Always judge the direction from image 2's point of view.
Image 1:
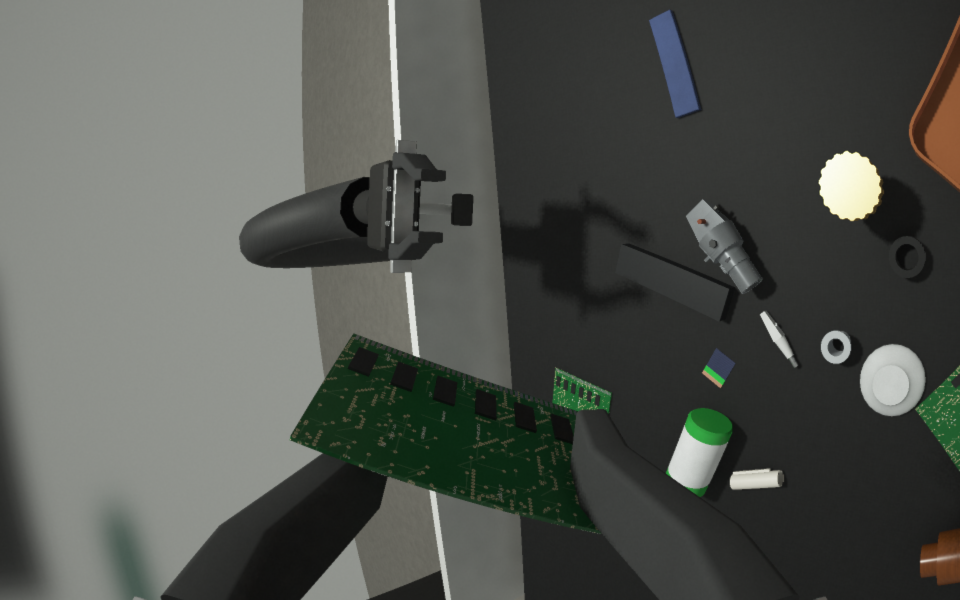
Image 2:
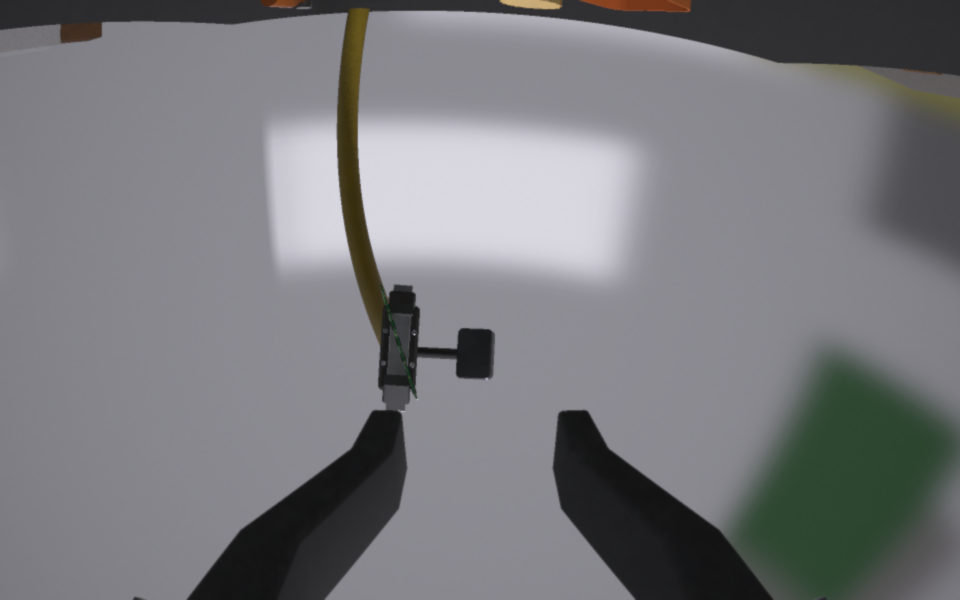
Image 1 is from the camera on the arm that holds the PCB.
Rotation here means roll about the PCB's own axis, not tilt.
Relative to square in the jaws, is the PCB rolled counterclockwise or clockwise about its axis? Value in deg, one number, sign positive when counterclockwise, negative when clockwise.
21
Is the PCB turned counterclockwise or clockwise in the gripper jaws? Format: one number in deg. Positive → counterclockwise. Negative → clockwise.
21
